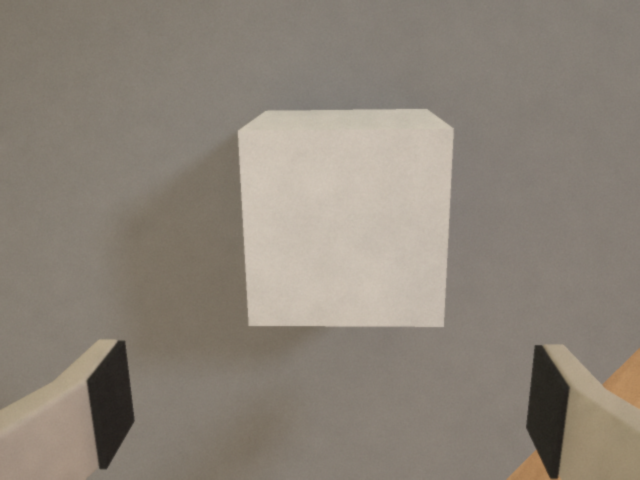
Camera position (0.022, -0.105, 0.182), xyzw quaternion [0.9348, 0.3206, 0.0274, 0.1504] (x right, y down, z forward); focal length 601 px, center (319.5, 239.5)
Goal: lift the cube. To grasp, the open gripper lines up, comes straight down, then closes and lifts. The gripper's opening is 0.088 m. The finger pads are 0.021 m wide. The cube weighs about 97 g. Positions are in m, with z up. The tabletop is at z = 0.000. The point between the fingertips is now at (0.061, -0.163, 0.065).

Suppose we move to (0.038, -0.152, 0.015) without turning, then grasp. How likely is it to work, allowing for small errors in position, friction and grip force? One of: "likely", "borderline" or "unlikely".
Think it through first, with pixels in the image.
Open fingertips: (142, 223) and (446, 223)
Their height above the table: 0.015 m
Way in: clear.
The fingers overlap it by 0.032 m from their tips.
Width at the pads: 0.047 m
Once gripped, the pads press on it head-on.
Weight: about 97 g
Center of mass: (345, 207), 0.007 m horizontally from the middle of where it's gripped
The pads can hold that.
Answer: likely
